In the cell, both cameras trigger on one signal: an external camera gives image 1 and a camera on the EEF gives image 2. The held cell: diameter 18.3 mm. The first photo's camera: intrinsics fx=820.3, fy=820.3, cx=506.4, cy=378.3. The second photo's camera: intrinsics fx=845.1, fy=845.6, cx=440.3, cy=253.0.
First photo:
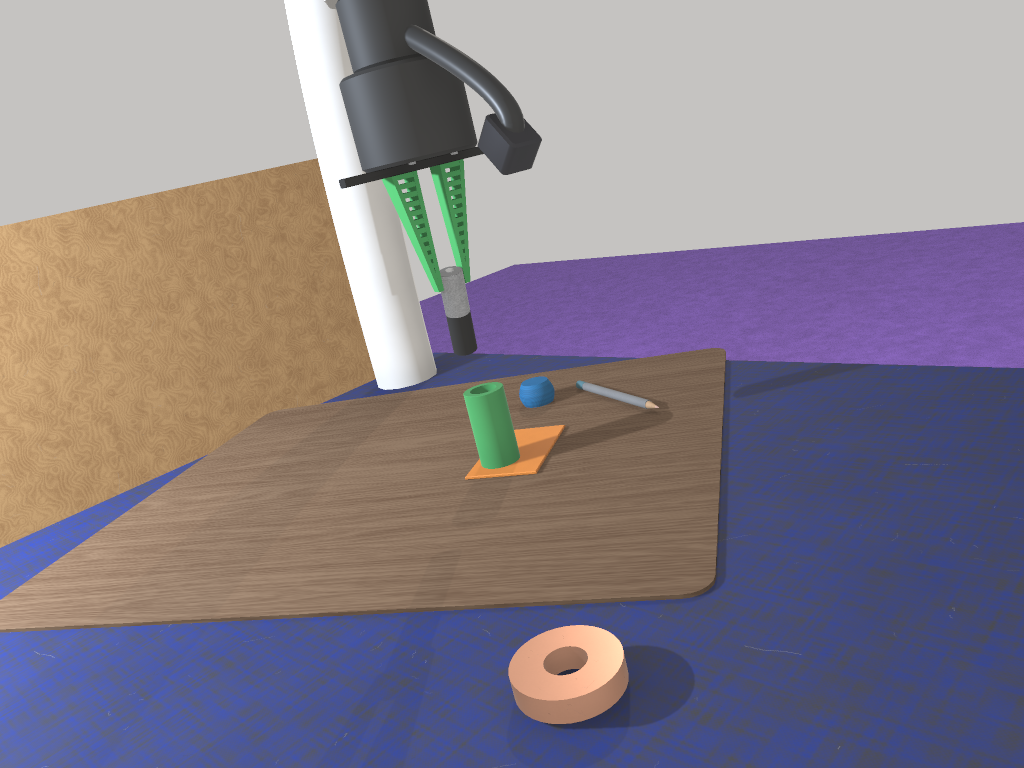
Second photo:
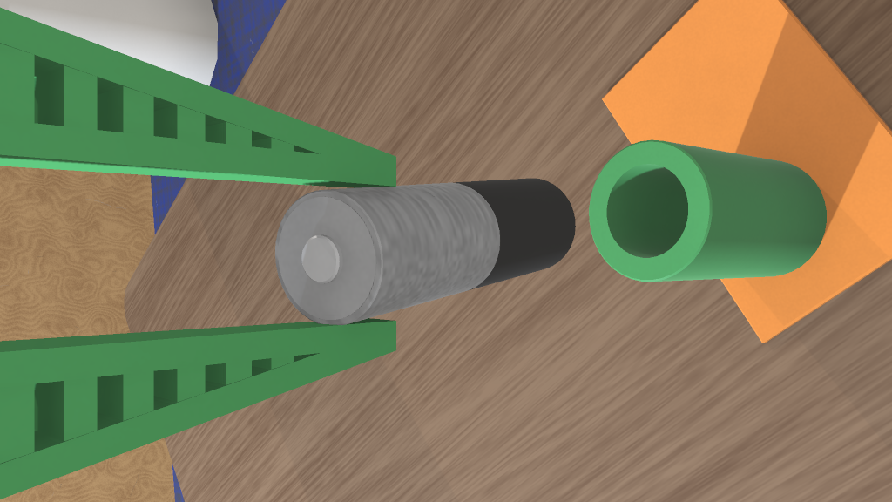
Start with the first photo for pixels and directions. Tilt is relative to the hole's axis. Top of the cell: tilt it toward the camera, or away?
Away
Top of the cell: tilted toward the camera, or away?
Toward
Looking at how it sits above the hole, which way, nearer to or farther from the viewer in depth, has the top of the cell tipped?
Toward the viewer
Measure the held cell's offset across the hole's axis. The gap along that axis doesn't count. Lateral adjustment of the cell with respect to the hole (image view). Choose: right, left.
Right
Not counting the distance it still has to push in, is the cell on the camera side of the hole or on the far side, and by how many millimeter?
On the far side, 2.5 mm.
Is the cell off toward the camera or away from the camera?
away from the camera
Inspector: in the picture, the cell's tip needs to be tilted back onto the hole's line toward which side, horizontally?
Right
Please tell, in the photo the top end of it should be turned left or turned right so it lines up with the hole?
left
